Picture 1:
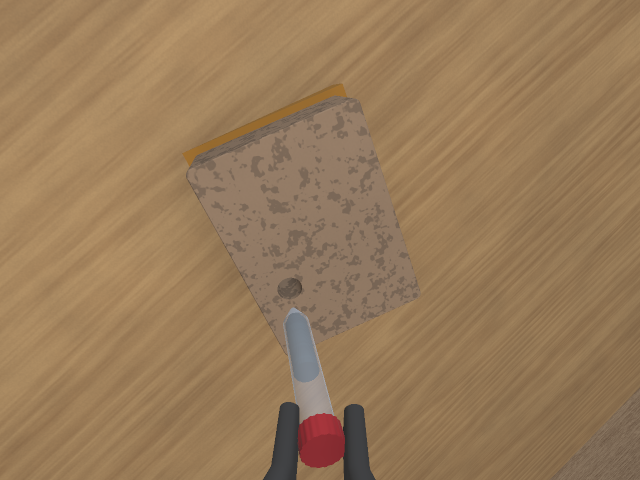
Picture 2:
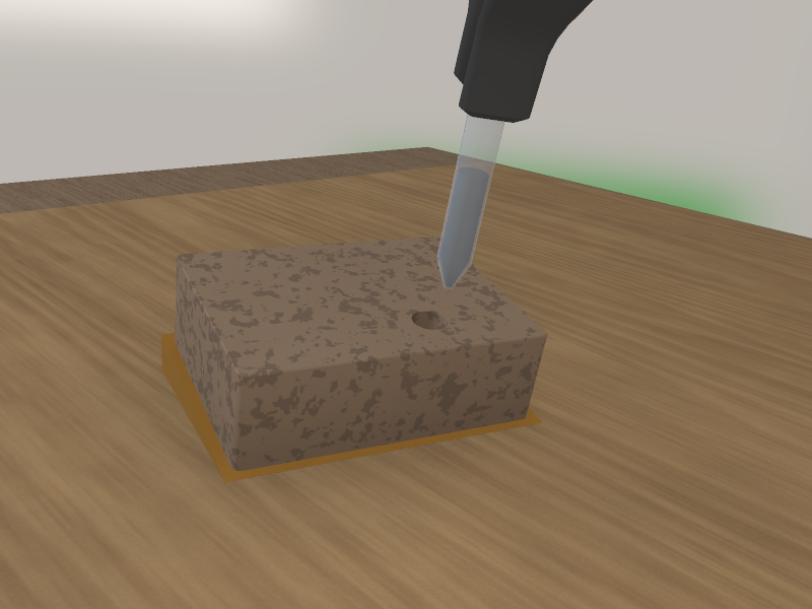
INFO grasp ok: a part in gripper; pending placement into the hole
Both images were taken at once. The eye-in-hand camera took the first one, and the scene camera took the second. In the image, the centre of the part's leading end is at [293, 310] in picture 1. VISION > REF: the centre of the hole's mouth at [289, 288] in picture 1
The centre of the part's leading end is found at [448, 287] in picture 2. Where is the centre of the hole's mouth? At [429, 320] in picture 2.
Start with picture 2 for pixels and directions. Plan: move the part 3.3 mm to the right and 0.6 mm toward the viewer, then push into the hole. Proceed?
No. That move goes the wrong way. Move the part 3.3 mm to the left and 0.6 mm toward the viewer. Then slide it straight in.
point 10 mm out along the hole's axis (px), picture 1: [292, 301]
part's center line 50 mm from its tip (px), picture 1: [315, 414]
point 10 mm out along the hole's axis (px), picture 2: [435, 289]
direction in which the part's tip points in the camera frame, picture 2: [-0.17, 0.86, 0.48]
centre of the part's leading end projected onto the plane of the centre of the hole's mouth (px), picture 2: [441, 321]
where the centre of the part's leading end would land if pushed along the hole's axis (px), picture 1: [289, 295]

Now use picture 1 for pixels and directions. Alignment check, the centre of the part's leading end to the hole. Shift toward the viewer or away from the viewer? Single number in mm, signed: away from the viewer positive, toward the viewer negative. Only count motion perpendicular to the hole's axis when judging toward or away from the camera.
-3.3

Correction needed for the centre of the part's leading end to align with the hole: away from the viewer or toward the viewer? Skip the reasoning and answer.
toward
